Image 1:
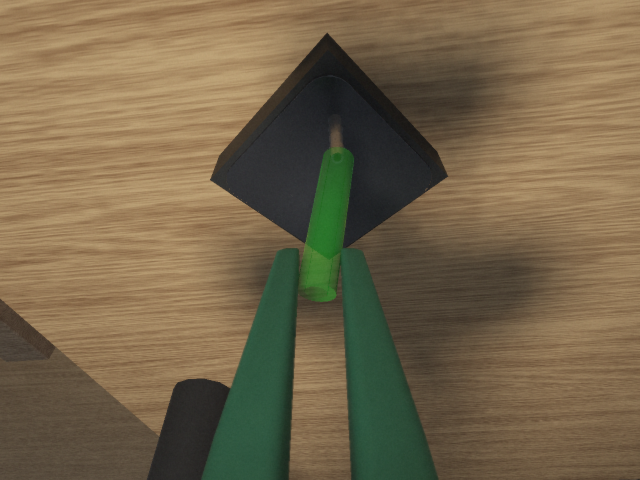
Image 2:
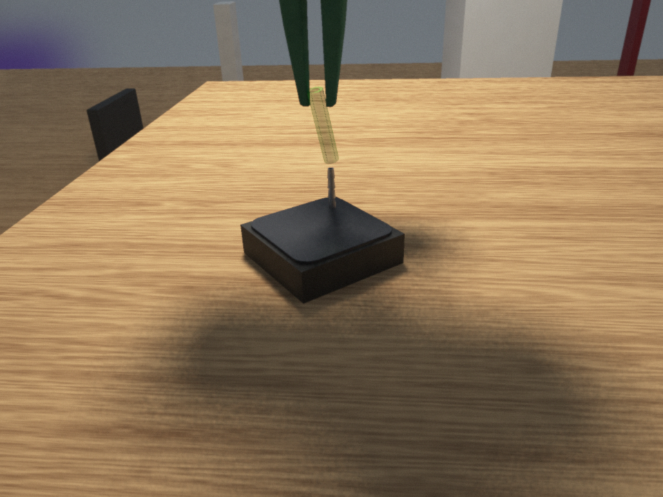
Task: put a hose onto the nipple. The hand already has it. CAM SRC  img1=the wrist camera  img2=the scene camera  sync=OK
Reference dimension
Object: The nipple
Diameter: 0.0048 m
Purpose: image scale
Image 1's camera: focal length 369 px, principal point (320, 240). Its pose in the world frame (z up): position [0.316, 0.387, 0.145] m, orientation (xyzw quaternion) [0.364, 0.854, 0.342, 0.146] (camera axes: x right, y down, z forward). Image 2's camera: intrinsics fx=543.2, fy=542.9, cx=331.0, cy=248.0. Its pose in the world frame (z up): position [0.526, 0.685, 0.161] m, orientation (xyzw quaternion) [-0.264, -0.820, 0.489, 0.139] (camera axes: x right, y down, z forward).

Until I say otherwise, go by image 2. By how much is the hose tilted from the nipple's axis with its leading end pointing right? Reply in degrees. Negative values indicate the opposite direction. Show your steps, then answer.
Leading end at (331, 160)
30 mm back along its center line: (320, 113)
If it were straight, that would be at (329, 109)
The difference has a component of 9.5 px left
At about 1.77 px/mm, that's 9.5 / 1.77 = 5.4 mm
Its rear end leans asin(5.4 / 30) = 10° that way, so its leading end points right
Final answer: 10
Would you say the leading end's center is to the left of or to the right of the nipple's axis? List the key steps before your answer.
Leading end at (331, 160), nipple at (330, 168)
Gap along the axis ≈ 4.2 mm
Pushed straight on, it lands at (331, 166)
Its miss has a component of 1.1 px right
Scale that way ≈ 1.68 px/mm
Offset = 1.1 / 1.68 = 0.7 mm
Final answer: Right
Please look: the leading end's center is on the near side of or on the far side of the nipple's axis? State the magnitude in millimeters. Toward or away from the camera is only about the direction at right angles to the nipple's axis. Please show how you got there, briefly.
Image 2: leading end at (331, 160), nipple at (330, 168)
Image 1: leading end at (338, 158), nipple at (337, 158)
Let g be the gap along the axis, d the offset away from image 2's camera, and s the offset to the right in image 2
s ≈ 0.7 mm
In image 2 it looks 4.7 mm out along the axis: 0.94 g + 0.35 d = 4.7
In image 1 it looks 0.1 mm out along the axis: 0.52 g - 0.85 d - 0.11 s = 0.1
Solving: g = 4.1 mm, d = 2.3 mm
Final answer: Far side, 2.3 mm
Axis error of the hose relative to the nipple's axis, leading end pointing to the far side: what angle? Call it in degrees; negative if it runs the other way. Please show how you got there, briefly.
If it were straight, the hose would be seen about 70° from end-on
It's seen about 62° from end-on
Its rear end leans 70 - 62 = 8° to the near side, so its leading end points to the far side
Final answer: 8
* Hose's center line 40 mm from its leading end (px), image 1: (318, 276)
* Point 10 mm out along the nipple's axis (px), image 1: (338, 176)
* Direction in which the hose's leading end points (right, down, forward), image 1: [0.14, -0.81, 0.58]
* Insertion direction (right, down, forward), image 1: [0.00, -0.69, 0.72]
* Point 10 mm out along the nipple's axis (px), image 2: (330, 152)
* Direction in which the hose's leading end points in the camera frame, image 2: [0.21, 0.77, 0.60]
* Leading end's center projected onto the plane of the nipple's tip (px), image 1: (338, 151)
